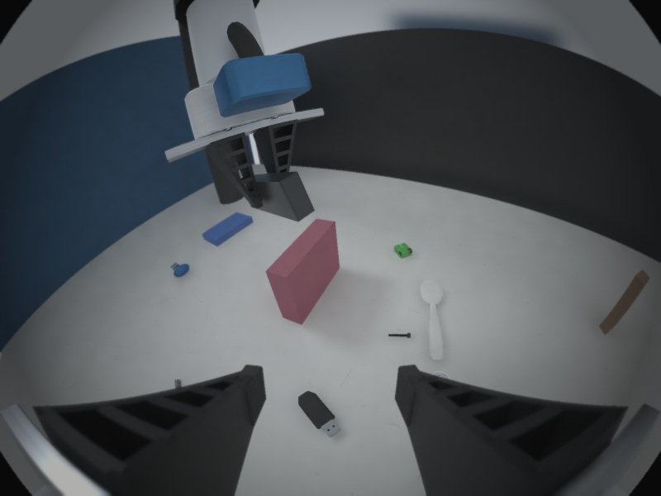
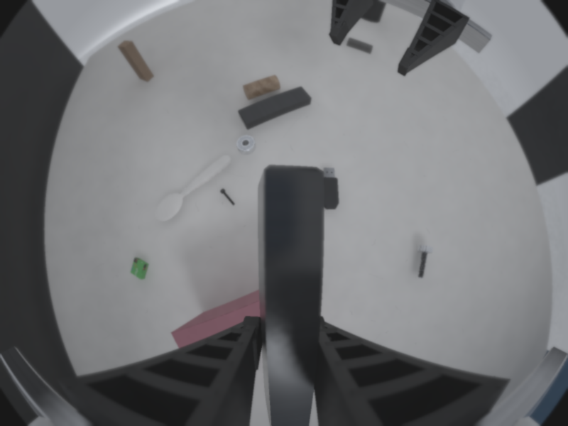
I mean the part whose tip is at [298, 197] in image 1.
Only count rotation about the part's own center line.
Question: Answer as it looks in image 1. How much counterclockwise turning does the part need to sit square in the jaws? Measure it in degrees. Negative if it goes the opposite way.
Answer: -10

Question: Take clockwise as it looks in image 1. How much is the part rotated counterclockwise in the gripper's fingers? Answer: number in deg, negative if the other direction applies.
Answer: +10
